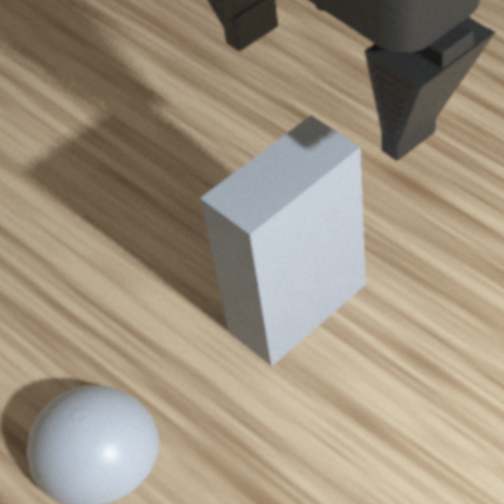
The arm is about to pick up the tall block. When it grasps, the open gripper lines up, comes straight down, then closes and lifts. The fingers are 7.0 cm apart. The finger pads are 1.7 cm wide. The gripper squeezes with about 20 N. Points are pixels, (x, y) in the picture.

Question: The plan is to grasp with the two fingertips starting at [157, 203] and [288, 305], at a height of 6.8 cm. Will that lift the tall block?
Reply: Yes.
